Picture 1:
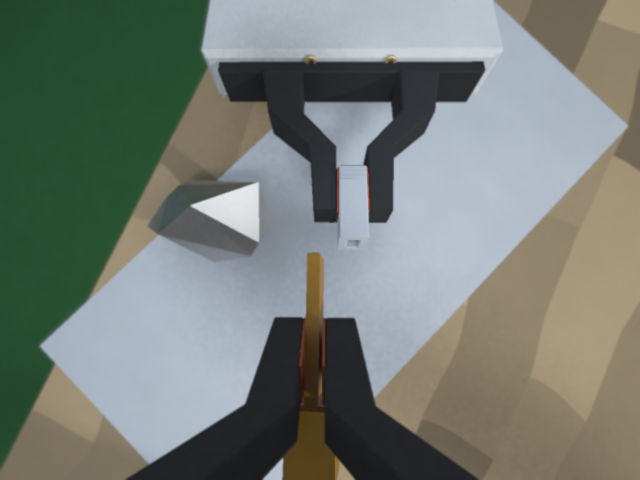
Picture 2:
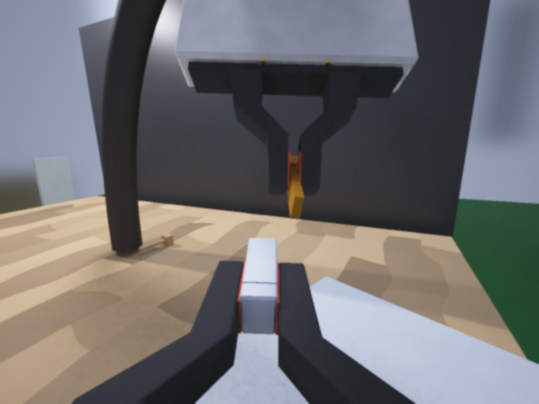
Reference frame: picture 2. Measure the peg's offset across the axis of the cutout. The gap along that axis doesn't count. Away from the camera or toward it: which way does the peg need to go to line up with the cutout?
away

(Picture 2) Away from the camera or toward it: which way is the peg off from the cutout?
toward

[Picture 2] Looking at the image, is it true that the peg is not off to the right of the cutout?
No

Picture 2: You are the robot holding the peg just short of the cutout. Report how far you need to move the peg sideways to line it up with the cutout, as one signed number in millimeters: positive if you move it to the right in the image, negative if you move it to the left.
-14 mm

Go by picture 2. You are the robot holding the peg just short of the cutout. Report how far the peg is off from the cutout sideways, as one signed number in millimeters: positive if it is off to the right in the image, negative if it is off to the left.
+14 mm

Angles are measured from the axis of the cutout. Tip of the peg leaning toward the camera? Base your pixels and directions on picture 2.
Yes

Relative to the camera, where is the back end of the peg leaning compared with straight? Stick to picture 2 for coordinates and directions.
Away from the camera
